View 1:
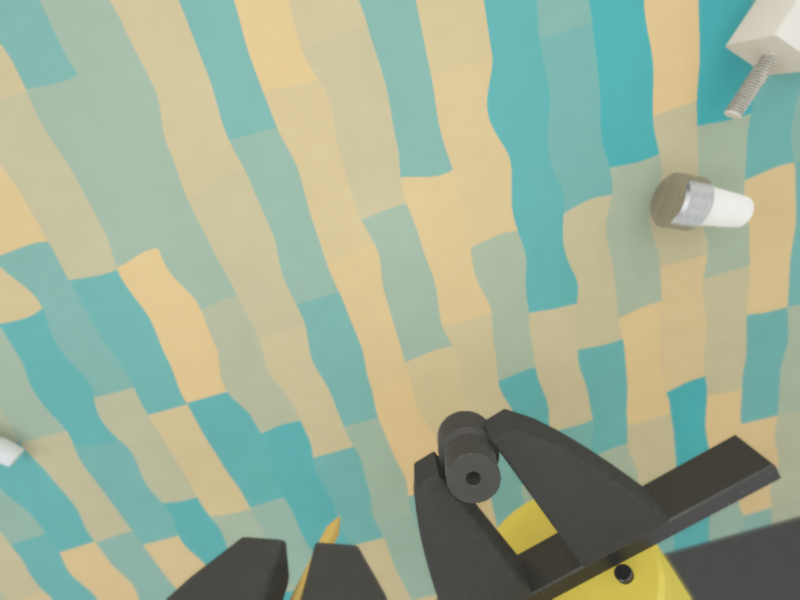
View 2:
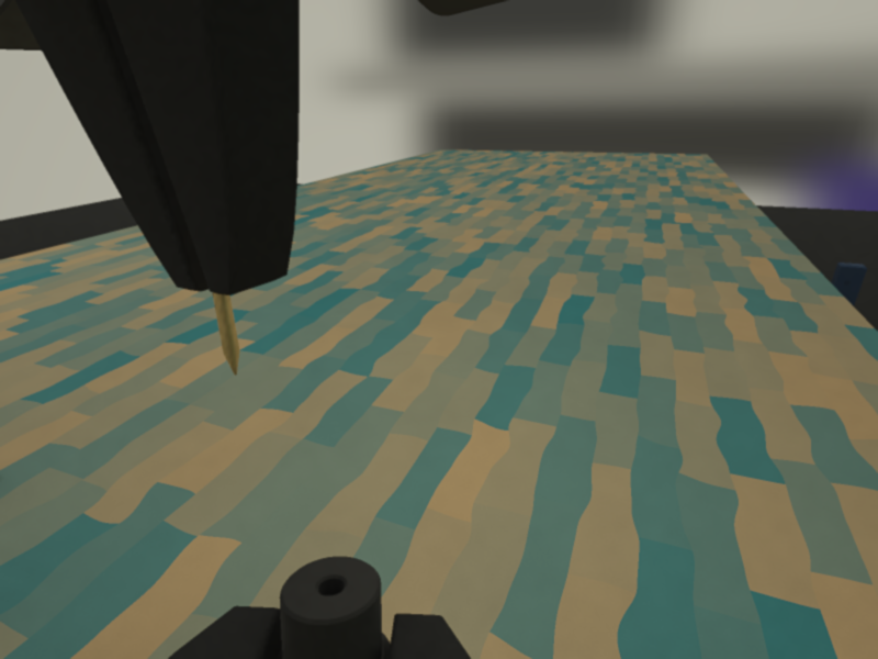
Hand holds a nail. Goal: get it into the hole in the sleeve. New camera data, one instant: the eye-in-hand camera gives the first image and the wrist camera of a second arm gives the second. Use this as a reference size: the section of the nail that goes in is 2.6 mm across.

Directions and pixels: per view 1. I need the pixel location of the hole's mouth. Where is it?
(473, 479)

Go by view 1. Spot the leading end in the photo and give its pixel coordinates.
(339, 517)

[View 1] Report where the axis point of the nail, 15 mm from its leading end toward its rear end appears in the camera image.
(309, 577)

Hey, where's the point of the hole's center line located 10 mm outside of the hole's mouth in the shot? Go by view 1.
(478, 503)

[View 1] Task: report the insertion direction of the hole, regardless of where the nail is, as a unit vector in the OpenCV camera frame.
[0.05, -0.15, 0.99]

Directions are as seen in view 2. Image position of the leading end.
(235, 374)

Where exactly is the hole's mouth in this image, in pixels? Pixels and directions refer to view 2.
(331, 584)

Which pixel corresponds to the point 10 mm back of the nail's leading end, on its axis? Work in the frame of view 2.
(225, 316)

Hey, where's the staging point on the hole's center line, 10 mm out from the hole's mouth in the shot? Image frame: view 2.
(329, 516)

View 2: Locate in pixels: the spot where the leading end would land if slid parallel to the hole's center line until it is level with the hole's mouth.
(243, 503)

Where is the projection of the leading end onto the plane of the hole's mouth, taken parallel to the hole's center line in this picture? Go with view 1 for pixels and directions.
(357, 457)

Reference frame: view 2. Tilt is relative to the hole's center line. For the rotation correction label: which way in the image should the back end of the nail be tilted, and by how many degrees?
Right, 6°

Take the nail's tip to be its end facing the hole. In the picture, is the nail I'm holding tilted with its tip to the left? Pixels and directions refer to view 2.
No

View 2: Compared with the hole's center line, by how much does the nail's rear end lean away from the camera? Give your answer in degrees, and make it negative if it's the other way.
5

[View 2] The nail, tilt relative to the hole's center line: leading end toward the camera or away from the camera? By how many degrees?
toward, 5°

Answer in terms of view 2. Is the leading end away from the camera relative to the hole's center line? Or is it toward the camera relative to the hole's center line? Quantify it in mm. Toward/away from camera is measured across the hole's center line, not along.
away, 26.2 mm

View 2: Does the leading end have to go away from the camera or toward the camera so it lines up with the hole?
toward
